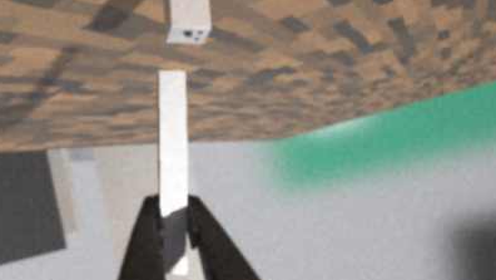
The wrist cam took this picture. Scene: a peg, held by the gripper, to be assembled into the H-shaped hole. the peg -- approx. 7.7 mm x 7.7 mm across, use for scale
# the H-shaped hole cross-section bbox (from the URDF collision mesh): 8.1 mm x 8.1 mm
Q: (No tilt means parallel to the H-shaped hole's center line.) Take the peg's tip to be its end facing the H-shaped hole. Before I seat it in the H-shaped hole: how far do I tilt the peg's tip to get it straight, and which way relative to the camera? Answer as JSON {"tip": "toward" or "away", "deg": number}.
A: {"tip": "away", "deg": 7}

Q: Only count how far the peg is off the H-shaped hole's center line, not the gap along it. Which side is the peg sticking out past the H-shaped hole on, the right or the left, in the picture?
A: left

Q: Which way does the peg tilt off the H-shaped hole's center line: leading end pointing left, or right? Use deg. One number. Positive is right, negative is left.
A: 1
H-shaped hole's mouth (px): [187, 36]
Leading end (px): [170, 73]
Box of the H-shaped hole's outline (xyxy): [173, 30, 202, 41]
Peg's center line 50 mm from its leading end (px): [171, 237]
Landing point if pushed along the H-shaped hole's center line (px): [168, 35]
